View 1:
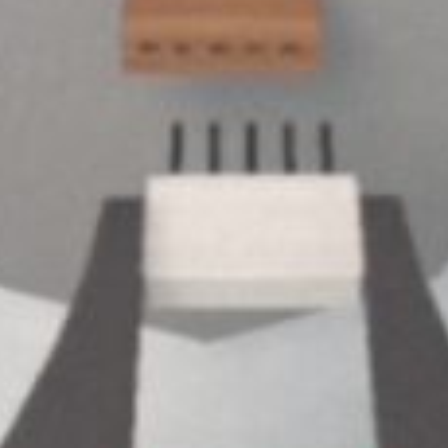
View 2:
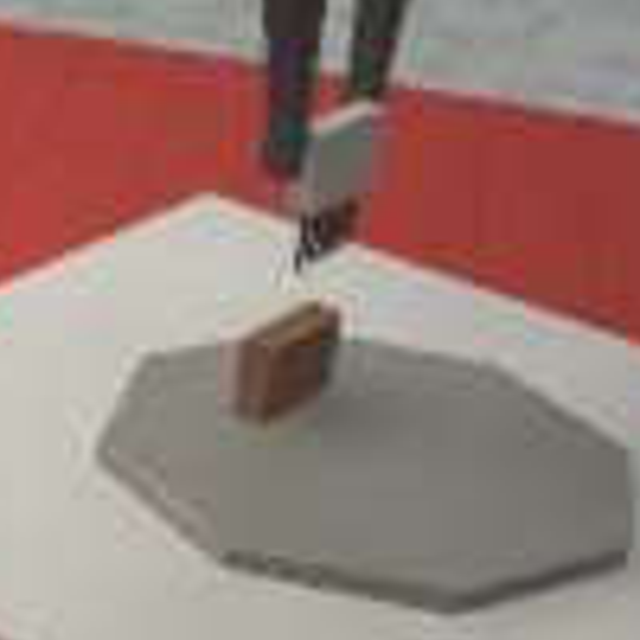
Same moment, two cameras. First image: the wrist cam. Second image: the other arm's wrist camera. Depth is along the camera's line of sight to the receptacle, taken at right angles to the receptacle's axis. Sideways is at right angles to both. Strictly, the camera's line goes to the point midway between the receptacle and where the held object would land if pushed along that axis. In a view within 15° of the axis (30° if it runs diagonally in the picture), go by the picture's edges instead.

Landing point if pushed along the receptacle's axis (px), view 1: (250, 61)
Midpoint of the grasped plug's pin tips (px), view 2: (322, 257)
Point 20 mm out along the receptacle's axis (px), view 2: (313, 192)
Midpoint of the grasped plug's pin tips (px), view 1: (251, 126)

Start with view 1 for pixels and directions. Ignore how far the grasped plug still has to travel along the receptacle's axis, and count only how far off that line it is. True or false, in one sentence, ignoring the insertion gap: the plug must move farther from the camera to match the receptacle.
False, it must not move farther from the camera.

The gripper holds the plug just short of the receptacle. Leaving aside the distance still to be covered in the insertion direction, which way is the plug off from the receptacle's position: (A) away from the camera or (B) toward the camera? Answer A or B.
A
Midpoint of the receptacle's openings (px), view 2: (293, 323)
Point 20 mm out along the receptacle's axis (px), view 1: (218, 190)
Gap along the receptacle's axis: 9.8 mm

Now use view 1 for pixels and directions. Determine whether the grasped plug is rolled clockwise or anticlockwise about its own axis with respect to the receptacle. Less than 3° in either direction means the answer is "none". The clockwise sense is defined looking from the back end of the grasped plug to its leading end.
none
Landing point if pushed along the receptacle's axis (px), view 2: (312, 320)
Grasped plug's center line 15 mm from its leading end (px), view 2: (336, 157)
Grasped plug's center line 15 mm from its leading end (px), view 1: (252, 240)
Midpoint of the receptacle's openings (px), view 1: (220, 50)

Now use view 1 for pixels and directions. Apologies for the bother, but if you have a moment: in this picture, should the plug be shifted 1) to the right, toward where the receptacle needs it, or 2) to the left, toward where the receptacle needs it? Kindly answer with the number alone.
2
